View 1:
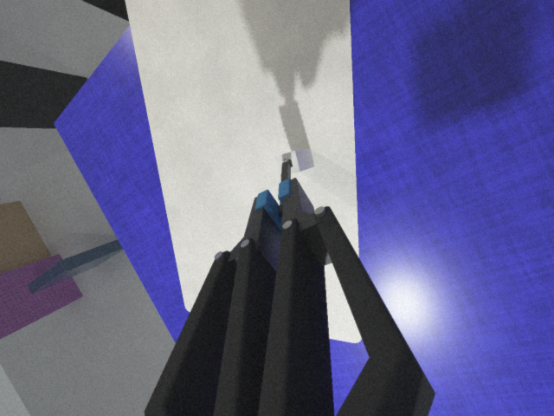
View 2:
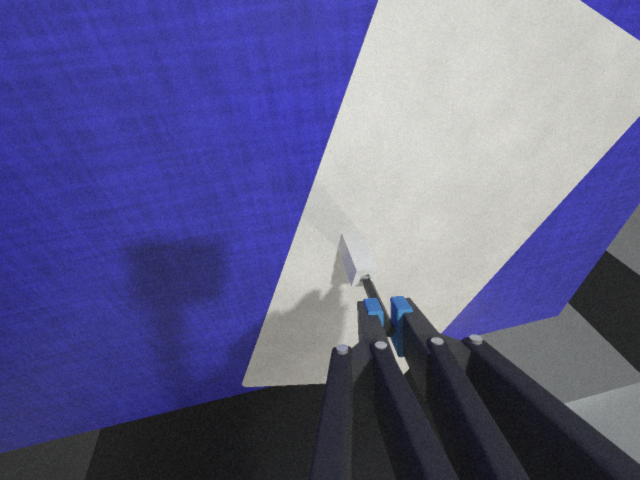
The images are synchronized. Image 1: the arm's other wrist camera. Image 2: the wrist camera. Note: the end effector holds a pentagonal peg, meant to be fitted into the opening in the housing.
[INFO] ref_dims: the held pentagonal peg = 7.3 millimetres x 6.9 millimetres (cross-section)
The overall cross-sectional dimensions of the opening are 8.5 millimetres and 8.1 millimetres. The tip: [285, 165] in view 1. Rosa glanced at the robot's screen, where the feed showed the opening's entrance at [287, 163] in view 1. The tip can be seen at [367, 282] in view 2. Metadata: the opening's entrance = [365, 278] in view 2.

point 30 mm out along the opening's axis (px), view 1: [271, 167]
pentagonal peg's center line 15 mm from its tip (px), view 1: [285, 174]
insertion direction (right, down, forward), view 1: [0.38, -0.23, 0.90]
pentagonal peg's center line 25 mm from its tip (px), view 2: [373, 297]
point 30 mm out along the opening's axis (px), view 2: [379, 312]
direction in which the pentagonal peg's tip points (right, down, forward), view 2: [-0.03, -0.24, 0.97]
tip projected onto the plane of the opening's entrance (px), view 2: [365, 277]
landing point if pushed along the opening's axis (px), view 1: [287, 165]
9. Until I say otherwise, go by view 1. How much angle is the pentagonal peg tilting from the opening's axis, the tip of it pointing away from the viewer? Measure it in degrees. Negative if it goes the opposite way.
+14.9
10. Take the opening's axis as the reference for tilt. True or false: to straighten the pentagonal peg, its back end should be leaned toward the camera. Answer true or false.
false
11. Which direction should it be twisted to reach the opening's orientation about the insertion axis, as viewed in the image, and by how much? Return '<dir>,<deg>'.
clockwise,10.6
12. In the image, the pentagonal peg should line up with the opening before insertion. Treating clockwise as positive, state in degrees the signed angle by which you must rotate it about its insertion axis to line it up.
+10.6°
